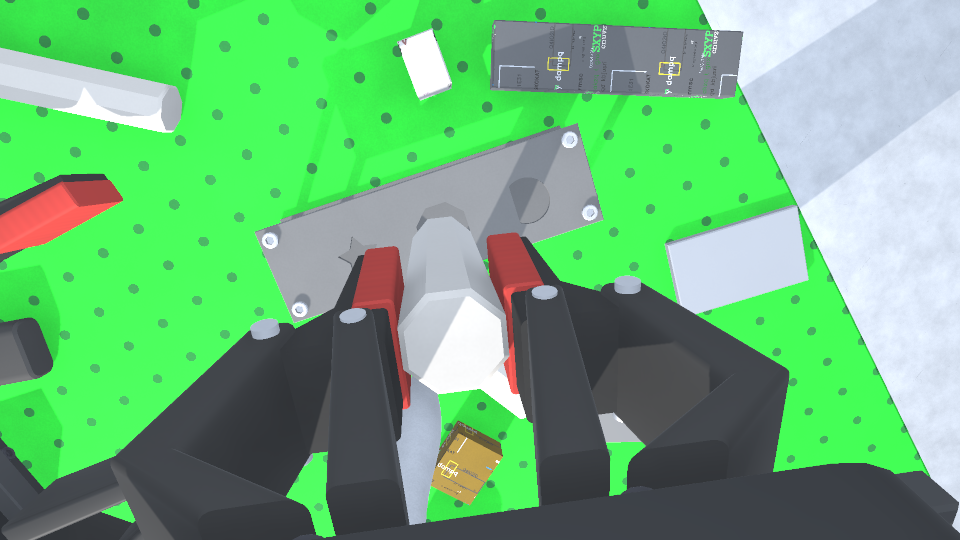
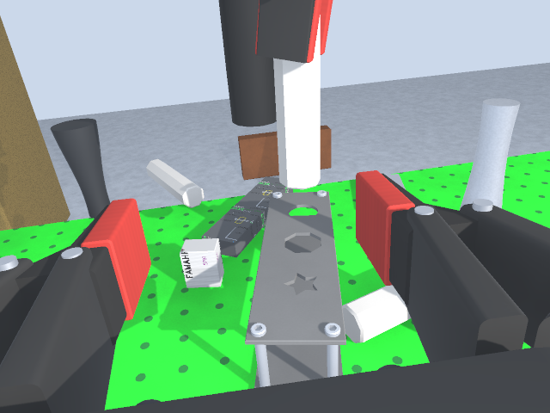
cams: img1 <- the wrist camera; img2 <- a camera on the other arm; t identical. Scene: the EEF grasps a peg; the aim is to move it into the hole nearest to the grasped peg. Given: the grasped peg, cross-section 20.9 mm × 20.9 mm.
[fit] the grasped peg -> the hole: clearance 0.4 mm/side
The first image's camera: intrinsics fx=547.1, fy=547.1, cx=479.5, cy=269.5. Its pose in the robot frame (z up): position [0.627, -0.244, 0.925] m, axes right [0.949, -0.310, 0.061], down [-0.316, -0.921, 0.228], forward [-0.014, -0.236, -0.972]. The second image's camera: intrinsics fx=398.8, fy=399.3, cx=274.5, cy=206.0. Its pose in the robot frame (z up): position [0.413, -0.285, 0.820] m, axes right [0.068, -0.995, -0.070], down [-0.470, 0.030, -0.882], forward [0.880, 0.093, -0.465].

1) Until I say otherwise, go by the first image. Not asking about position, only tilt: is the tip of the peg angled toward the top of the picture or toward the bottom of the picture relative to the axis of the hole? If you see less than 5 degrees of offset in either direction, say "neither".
neither
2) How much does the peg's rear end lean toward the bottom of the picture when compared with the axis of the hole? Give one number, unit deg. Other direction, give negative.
1
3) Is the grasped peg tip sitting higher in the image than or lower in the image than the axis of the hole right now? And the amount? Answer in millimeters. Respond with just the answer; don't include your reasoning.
0 mm
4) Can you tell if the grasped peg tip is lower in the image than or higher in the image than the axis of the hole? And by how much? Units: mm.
0 mm
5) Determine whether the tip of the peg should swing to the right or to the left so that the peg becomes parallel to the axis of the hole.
right
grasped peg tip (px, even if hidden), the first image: [442, 245]
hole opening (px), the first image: [443, 228]
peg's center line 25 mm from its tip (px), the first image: [444, 260]
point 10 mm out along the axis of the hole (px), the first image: [443, 232]
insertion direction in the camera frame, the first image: [-0.06, -0.23, 0.97]
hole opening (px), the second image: [302, 242]
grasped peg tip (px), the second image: [300, 182]
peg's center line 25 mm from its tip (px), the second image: [298, 138]
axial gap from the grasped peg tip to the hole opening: 39 mm
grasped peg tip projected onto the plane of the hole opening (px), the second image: [302, 242]
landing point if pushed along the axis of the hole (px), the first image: [443, 228]
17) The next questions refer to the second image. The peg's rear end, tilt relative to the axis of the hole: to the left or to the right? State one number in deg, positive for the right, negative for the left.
1
